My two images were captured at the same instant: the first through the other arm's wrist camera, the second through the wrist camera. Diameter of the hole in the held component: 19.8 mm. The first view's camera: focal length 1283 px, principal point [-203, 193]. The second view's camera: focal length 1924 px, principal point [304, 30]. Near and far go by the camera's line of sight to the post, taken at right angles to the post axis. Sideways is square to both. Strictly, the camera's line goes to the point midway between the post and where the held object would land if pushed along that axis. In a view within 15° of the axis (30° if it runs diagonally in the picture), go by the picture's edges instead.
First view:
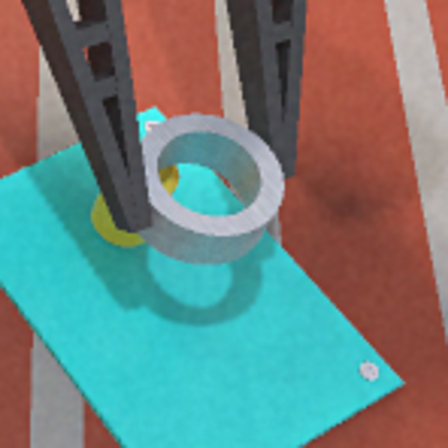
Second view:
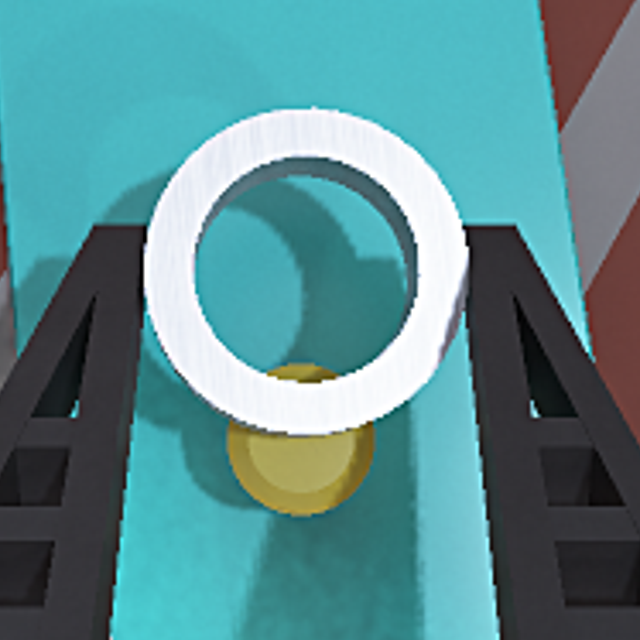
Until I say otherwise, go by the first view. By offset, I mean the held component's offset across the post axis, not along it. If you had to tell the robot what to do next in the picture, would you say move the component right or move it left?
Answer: I'd say move it left.
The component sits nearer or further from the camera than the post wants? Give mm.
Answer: Nearer, 8 mm.
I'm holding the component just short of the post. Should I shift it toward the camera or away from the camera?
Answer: I should shift it away from the camera.
